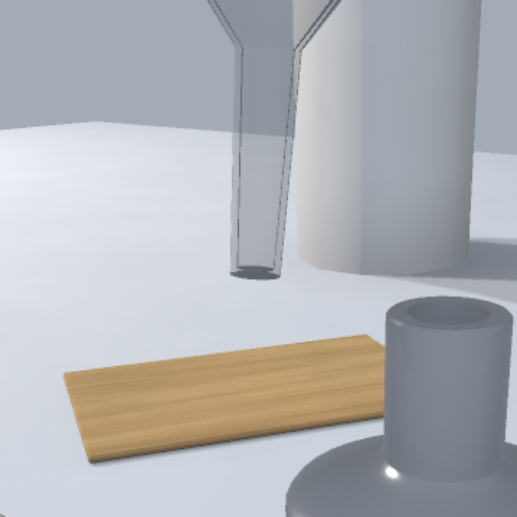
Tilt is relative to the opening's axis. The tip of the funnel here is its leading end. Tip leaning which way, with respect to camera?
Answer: Toward the camera.
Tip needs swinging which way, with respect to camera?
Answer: Away from the camera.
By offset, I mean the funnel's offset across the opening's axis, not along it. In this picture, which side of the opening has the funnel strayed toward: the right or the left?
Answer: It has strayed toward the left.
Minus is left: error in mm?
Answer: -23.5 mm
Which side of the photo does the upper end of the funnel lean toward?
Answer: The right.
